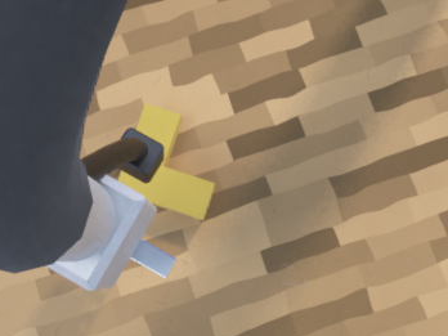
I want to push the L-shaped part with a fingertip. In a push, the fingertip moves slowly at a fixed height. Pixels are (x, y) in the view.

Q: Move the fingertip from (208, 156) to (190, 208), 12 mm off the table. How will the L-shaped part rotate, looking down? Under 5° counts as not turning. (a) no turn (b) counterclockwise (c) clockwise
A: c

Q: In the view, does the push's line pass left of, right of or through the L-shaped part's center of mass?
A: Right of it

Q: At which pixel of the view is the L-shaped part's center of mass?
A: (161, 168)

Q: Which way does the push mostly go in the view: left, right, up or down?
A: down
